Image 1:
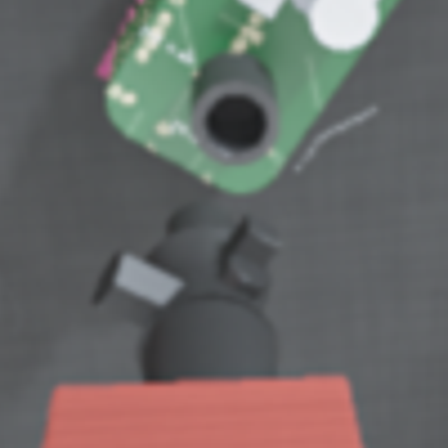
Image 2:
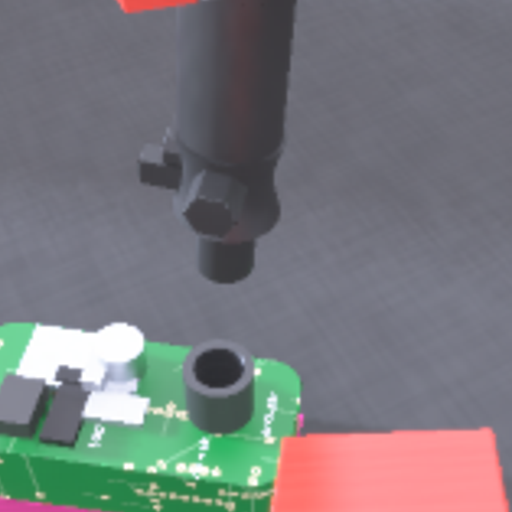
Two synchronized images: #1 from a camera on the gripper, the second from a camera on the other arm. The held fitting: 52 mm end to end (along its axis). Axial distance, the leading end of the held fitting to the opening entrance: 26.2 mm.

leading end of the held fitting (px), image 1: (200,231)
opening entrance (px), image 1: (236,124)
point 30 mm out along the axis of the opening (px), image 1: (246,250)
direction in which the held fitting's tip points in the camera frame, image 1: [-0.08, -0.60, 0.80]
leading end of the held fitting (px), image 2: (224,264)
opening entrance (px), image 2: (218,367)
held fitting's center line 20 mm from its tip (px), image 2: (230,126)
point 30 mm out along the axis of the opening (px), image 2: (212,217)
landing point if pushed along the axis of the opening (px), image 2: (228,389)
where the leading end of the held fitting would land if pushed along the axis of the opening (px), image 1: (198,124)

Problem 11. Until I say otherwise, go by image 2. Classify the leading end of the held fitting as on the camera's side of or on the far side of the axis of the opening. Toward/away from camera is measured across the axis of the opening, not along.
camera's side

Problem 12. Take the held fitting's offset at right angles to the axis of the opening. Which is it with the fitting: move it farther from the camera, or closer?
Move it farther from the camera, 4.0 mm.

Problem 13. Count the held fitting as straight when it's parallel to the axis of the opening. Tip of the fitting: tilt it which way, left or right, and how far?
3° to the right

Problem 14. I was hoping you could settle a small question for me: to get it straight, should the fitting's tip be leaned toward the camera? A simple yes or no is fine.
No

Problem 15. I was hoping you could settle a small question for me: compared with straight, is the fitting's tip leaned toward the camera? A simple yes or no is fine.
Yes

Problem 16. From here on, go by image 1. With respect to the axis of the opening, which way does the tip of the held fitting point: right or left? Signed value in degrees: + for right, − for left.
-1
